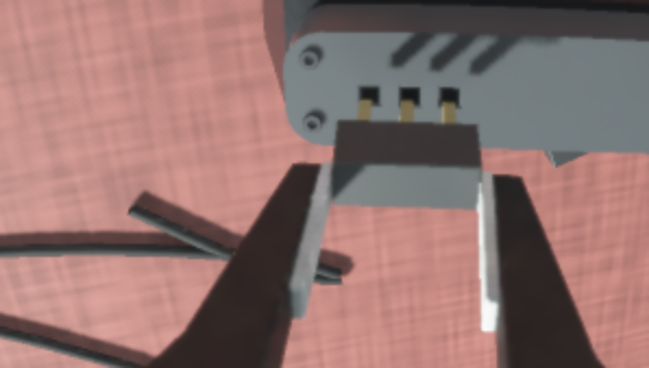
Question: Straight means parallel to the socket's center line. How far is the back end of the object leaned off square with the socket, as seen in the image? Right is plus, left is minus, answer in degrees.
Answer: 2°
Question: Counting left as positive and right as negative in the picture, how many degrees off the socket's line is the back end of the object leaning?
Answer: -2°
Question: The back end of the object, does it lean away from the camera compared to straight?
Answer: Yes
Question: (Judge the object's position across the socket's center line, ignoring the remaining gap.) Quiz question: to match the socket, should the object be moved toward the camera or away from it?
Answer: Away from it
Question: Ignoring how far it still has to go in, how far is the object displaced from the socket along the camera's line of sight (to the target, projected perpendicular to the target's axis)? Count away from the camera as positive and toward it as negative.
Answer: -1 mm
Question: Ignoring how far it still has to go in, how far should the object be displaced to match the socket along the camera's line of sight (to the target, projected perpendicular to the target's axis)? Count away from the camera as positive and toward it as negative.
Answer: +1 mm
